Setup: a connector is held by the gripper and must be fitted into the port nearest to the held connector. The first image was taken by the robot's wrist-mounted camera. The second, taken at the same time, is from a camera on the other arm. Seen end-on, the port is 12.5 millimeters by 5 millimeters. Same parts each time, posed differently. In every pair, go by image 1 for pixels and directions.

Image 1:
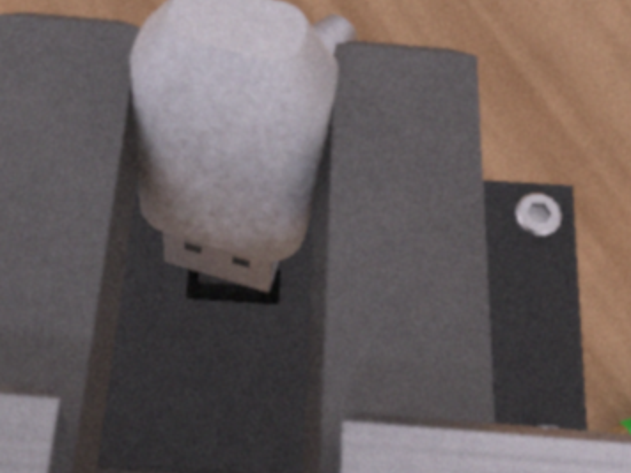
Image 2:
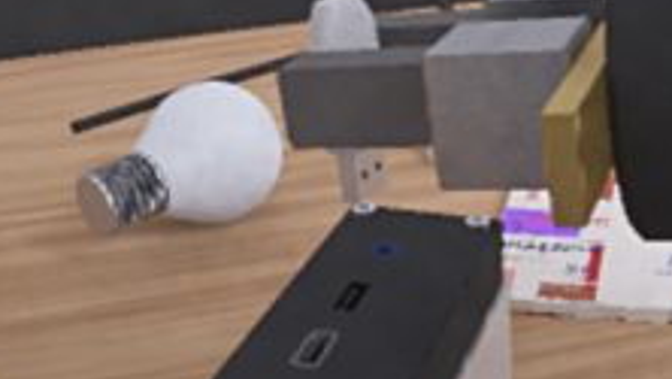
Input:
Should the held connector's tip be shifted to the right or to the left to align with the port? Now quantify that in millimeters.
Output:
right, 1.2 mm
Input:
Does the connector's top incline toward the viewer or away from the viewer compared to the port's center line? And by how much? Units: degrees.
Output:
away, 6.1°
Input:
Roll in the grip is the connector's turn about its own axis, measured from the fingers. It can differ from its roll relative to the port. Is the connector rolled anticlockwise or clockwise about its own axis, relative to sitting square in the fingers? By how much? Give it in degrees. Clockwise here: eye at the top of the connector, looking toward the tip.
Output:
clockwise, 12.6°
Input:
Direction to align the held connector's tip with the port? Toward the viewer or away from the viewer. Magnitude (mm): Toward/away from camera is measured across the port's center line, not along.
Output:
away, 5.6 mm
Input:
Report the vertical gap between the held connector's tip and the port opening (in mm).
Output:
27.3 mm

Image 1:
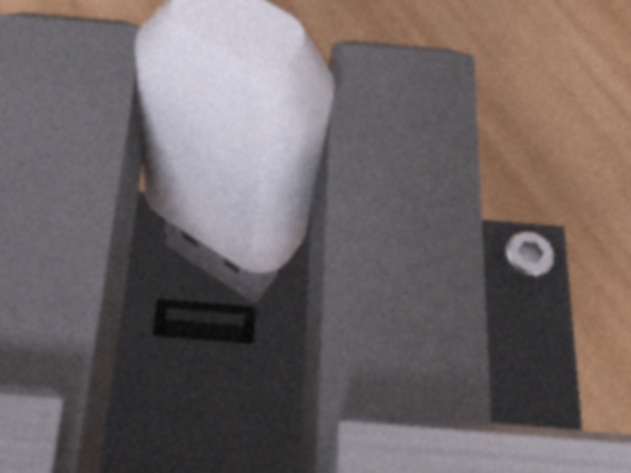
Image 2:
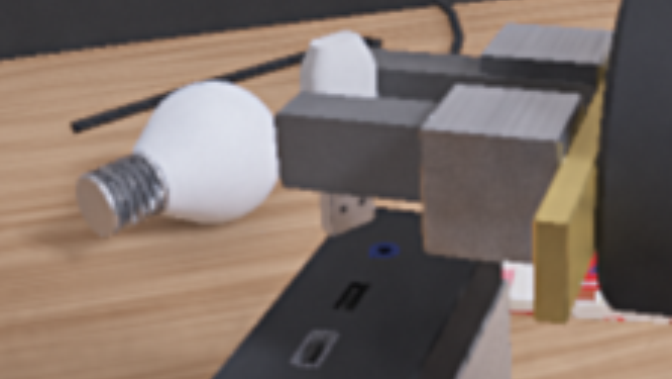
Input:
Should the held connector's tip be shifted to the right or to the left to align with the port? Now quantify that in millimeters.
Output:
left, 1.6 mm
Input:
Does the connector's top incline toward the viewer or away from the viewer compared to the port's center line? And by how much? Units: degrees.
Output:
0.0°
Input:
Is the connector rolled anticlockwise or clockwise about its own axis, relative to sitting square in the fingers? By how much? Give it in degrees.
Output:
clockwise, 30.3°
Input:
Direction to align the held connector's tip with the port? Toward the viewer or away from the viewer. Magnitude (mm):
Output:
toward, 0.1 mm
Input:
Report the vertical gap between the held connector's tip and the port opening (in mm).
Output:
17.9 mm

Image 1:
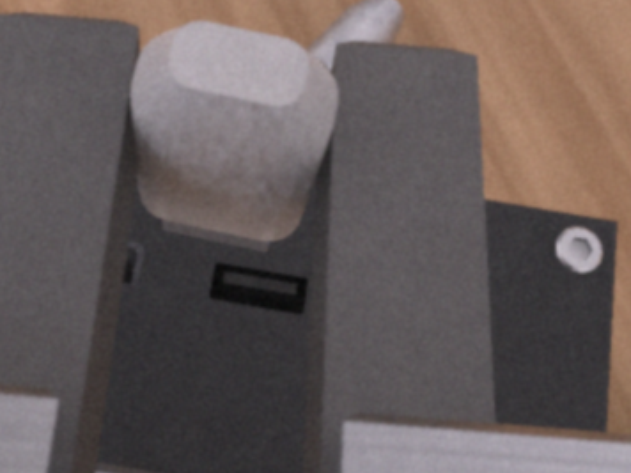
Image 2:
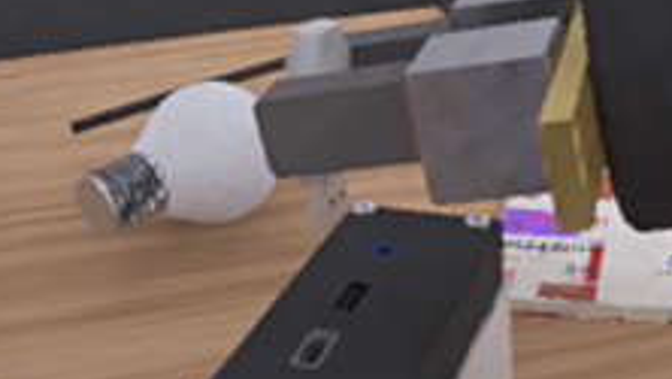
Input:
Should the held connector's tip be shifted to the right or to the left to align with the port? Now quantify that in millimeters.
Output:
right, 5.1 mm
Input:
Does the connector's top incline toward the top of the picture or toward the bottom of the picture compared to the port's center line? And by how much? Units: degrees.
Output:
up, 0.2°
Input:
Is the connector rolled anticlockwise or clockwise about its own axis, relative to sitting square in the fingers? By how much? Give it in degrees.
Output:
clockwise, 7.3°
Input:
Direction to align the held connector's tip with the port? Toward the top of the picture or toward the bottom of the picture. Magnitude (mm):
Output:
down, 2.3 mm
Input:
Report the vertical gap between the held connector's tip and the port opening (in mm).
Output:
22.3 mm
